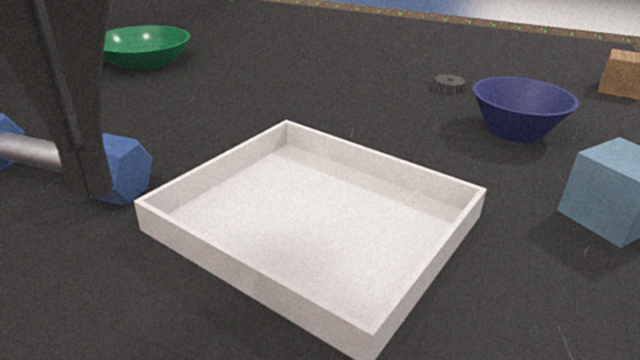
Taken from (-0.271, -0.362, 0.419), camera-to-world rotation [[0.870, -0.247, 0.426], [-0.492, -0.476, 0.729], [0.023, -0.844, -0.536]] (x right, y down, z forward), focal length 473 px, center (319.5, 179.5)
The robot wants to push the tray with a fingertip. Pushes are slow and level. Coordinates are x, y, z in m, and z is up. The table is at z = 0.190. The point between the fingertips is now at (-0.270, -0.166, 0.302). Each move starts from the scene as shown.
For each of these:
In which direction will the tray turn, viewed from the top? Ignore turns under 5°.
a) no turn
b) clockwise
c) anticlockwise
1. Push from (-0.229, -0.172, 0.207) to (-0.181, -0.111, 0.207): b
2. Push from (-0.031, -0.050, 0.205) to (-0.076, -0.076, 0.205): a
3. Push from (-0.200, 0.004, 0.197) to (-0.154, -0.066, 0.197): a
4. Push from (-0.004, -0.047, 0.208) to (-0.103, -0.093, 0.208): a
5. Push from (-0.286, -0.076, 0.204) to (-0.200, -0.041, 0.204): b
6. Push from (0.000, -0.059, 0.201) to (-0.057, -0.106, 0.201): b
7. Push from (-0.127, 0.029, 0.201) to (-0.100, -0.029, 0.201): b
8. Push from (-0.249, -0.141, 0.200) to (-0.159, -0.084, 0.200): b
